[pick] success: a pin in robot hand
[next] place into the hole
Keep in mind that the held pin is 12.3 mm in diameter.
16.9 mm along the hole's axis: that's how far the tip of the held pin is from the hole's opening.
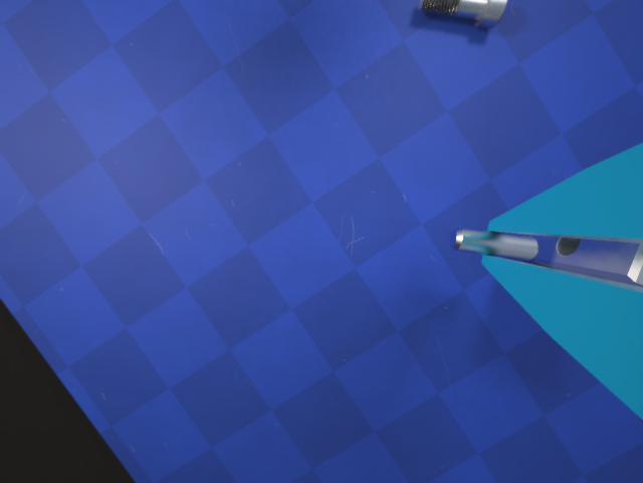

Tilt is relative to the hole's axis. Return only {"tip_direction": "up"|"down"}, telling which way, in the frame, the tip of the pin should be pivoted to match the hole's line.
{"tip_direction": "down"}

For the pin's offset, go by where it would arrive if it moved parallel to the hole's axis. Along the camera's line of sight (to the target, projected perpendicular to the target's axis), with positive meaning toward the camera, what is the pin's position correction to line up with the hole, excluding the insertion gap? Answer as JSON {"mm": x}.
{"mm": -3}
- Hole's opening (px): x=567, y=243
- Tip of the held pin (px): x=532, y=249
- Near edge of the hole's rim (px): x=577, y=246
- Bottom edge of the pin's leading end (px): x=530, y=257
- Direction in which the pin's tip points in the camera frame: [0.99, 0.14, -0.01]
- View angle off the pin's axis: 55°
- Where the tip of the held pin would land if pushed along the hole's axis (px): x=564, y=259
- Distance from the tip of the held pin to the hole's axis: 8 mm
